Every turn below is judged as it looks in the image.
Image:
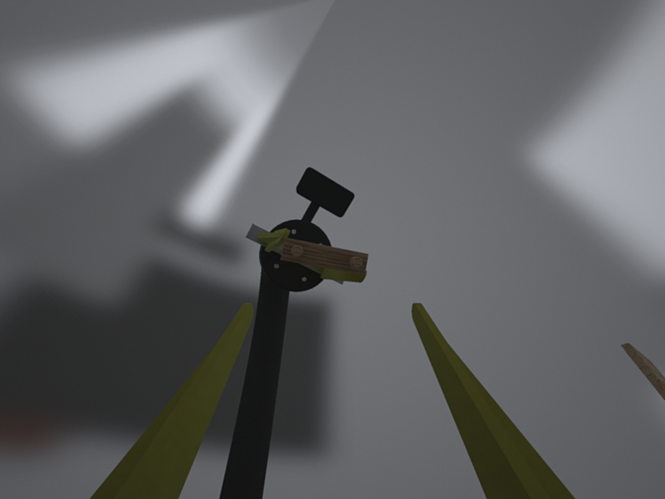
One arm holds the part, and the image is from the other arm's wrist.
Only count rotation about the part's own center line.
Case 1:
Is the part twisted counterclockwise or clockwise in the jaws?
counterclockwise
